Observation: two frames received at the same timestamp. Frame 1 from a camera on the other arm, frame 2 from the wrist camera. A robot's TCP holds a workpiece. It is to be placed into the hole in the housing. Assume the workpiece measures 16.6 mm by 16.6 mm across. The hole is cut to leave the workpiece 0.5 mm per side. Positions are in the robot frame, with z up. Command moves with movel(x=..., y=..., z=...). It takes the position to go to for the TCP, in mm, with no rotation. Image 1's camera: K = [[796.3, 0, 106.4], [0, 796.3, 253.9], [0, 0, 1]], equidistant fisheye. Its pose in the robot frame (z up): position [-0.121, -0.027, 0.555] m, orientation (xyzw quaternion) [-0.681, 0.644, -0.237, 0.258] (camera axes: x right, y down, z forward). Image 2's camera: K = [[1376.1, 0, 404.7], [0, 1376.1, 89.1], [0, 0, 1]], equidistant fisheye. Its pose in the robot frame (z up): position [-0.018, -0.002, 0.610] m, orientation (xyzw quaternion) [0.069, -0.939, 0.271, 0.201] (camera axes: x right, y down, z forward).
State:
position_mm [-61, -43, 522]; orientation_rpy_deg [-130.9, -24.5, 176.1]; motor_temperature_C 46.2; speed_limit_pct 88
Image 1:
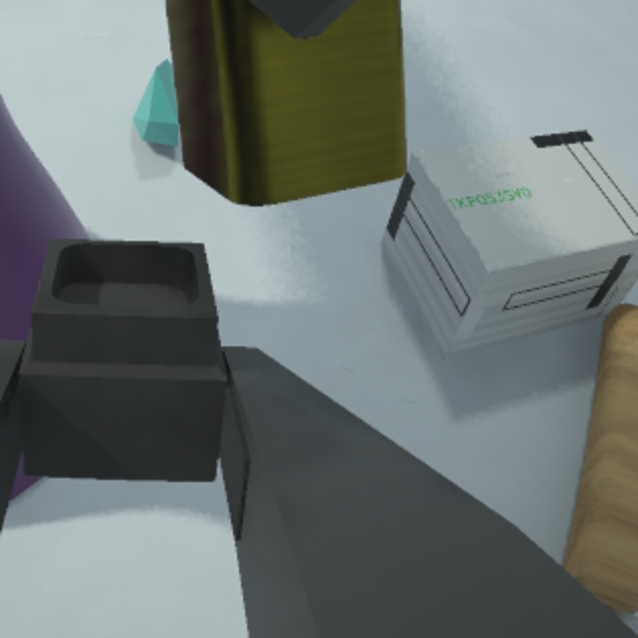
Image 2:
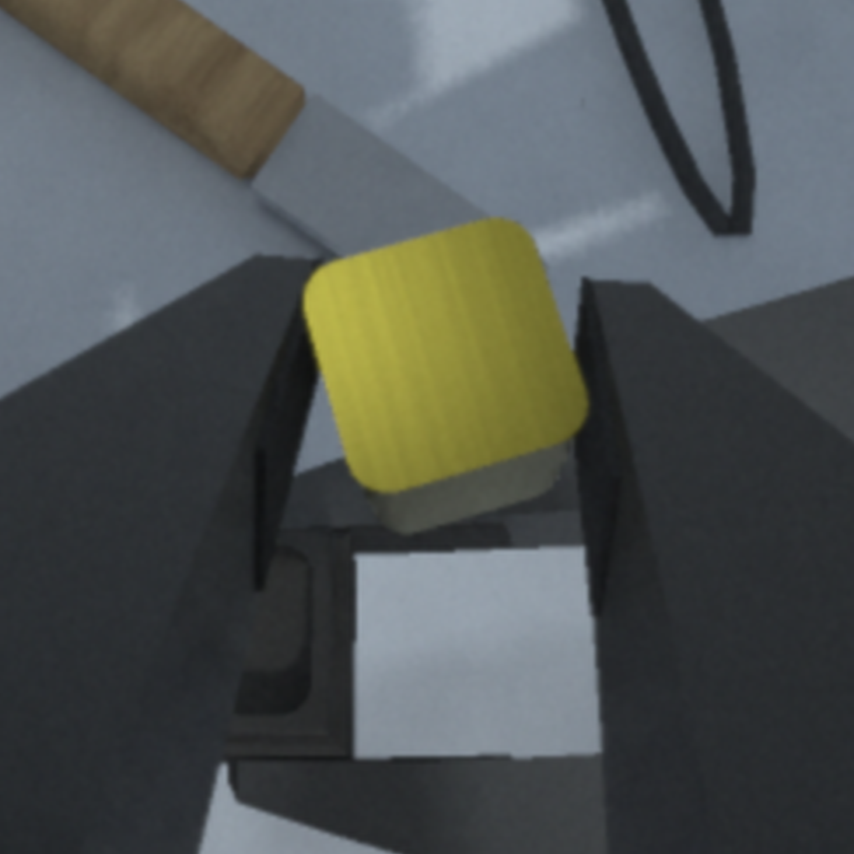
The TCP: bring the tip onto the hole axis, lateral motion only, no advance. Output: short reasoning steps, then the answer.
Now at [-61, -43, 522]
Move by [20, 15, -9]
x: -61 + 20 = -41
y: -43 + 15 = -28
z: 522 - 9 = 513
So: movel(x=-41, y=-28, z=513)
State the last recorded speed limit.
88%
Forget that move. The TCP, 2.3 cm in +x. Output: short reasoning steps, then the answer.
Now at [-61, -43, 522]
Move by [23, 0, 0]
x: -61 + 23 = -38
y: -43 + 0 = -43
z: 522 + 0 = 522
So: movel(x=-38, y=-43, z=522)
